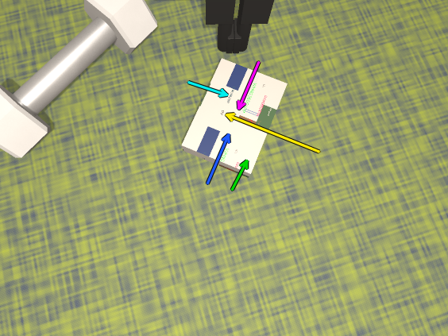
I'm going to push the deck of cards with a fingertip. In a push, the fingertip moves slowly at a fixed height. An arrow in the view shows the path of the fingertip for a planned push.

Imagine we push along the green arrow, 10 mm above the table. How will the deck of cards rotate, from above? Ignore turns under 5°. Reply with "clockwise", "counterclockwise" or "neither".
counterclockwise
